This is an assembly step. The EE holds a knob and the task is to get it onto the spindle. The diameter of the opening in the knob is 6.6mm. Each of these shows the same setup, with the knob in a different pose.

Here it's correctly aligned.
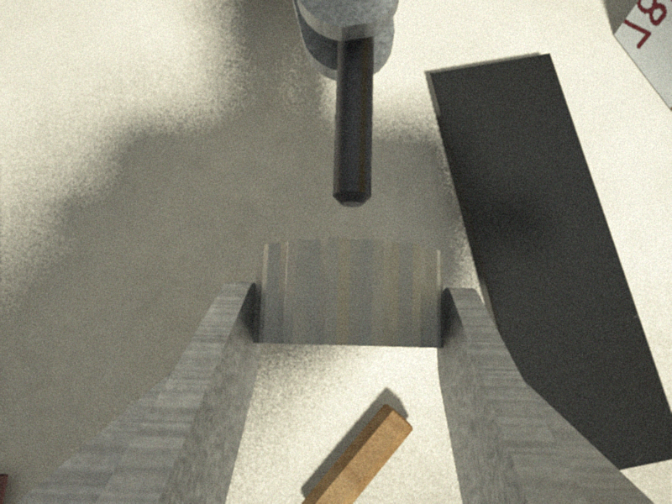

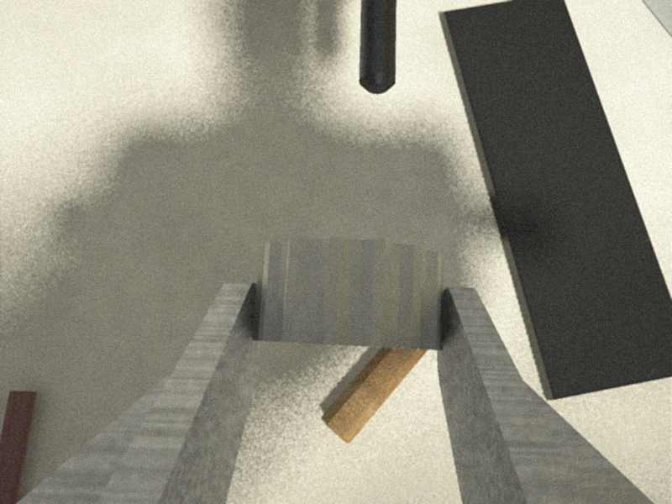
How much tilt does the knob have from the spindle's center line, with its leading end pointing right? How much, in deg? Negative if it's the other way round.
1

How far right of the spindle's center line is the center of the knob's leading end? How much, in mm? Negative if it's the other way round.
-4

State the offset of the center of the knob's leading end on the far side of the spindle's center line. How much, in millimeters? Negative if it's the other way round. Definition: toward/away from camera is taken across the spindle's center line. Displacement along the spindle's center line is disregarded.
0
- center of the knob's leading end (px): (351, 255)

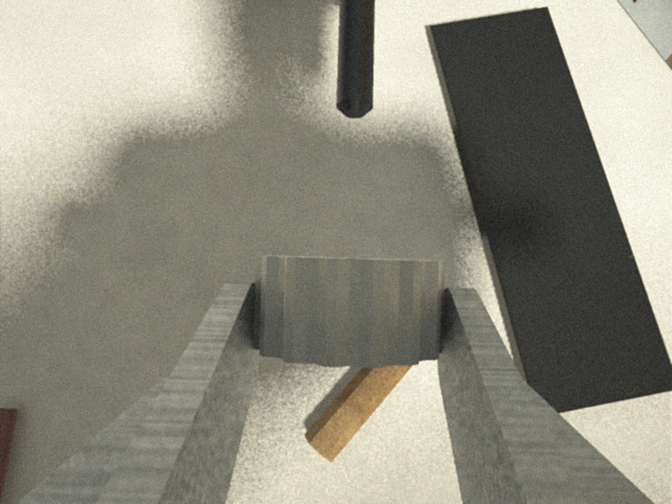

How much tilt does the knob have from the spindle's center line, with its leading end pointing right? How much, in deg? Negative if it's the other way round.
0

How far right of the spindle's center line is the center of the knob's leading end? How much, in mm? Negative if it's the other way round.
0

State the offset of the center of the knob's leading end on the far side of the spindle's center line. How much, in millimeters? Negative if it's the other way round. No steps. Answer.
-2
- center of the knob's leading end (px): (350, 258)

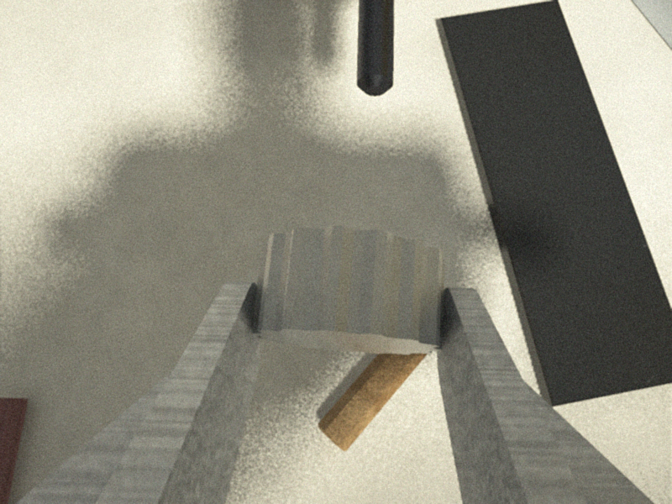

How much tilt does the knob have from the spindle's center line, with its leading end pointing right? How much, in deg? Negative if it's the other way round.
3

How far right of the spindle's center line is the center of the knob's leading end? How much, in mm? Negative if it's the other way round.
-3

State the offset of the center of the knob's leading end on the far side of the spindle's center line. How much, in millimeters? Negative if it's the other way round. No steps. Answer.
2
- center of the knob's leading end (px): (353, 254)

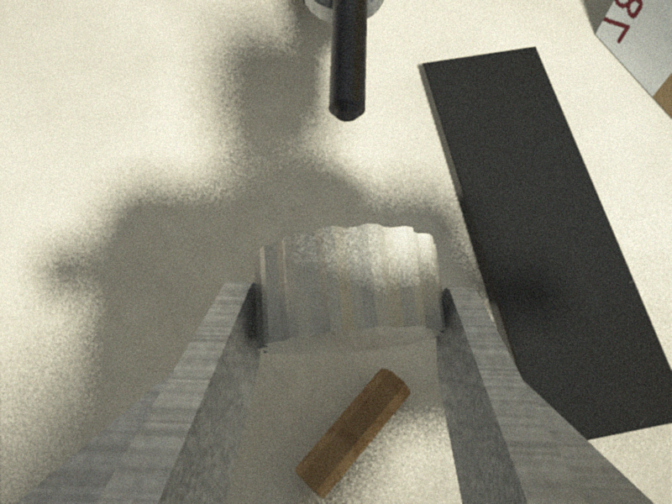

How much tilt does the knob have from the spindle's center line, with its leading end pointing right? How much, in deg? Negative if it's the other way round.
-7

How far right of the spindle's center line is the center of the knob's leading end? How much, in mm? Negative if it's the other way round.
0

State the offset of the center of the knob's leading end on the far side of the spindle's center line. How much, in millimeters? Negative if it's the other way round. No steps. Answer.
3
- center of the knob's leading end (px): (344, 254)

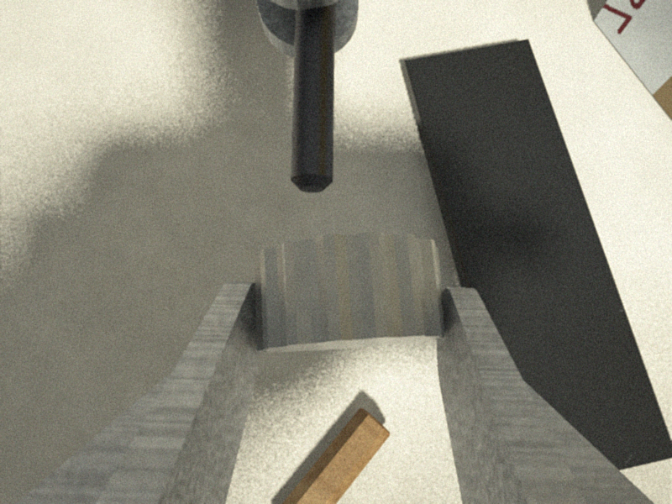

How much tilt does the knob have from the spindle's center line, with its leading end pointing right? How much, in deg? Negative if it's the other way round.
-5

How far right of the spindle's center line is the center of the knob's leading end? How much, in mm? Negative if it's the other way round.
5

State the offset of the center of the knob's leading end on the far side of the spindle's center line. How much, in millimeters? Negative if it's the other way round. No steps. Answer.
8
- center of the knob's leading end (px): (345, 255)

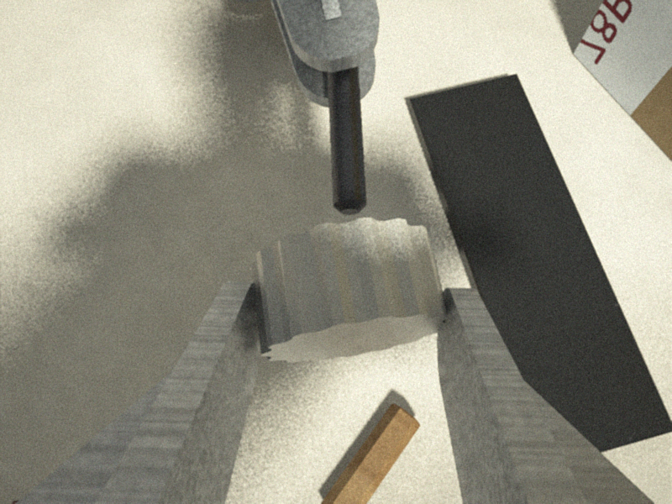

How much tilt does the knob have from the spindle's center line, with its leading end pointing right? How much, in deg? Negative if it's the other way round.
-7

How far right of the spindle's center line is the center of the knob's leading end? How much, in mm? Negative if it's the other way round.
-2

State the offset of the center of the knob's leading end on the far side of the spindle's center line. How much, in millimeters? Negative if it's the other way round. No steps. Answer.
-10
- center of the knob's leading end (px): (341, 255)

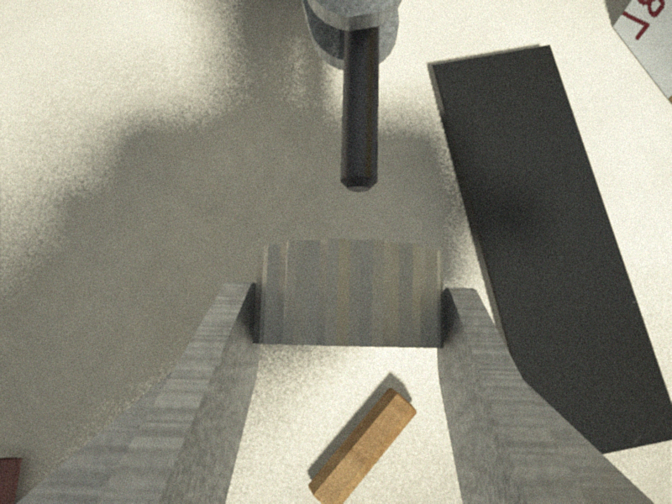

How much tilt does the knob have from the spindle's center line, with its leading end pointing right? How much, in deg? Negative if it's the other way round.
0

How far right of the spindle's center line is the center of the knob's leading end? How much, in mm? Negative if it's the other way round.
-1

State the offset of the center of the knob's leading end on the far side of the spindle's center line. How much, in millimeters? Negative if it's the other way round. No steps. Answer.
-3
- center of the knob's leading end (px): (350, 255)
